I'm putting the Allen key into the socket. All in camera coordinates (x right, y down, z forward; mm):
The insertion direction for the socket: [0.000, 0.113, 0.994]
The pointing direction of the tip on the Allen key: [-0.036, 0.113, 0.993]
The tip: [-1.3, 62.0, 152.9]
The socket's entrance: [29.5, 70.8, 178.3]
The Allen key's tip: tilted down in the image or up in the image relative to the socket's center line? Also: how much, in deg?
0 deg
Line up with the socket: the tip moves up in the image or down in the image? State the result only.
down
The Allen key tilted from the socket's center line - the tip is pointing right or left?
left
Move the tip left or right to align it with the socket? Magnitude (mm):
right, 30.8 mm
